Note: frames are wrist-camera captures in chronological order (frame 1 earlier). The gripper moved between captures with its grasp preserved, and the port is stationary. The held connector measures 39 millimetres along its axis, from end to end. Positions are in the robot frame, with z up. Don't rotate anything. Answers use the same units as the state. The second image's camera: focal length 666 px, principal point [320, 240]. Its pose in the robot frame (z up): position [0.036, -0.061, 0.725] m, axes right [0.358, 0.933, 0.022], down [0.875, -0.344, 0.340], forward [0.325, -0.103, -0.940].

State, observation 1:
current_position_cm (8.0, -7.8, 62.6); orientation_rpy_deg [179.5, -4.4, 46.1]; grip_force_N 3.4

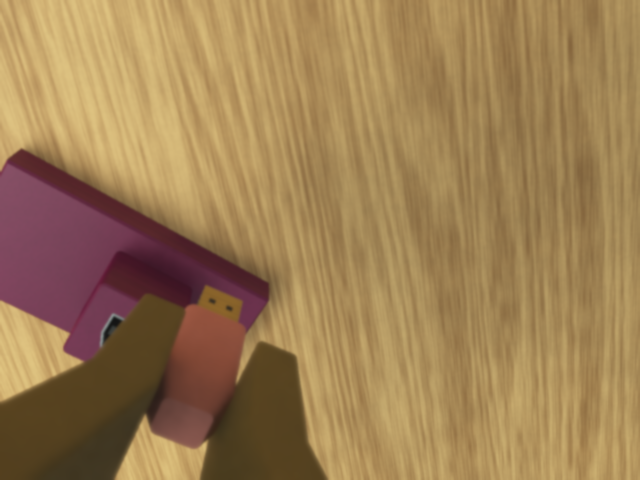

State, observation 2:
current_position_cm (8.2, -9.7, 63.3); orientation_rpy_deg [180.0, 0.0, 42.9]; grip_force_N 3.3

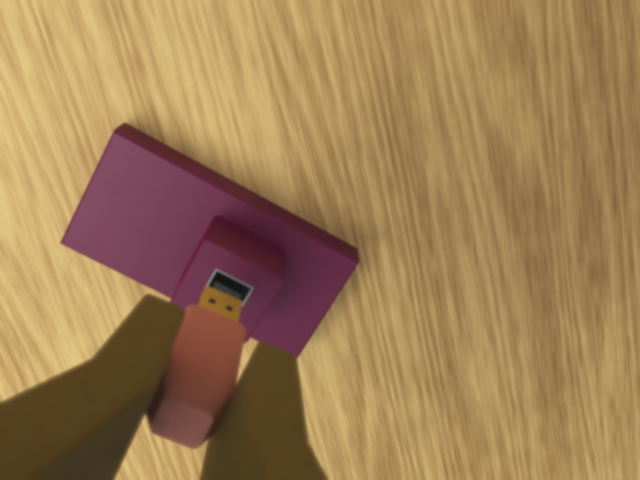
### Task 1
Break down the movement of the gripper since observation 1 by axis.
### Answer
(0.2, -1.9, 0.7)
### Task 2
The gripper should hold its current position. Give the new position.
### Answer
(8.2, -9.7, 63.3)
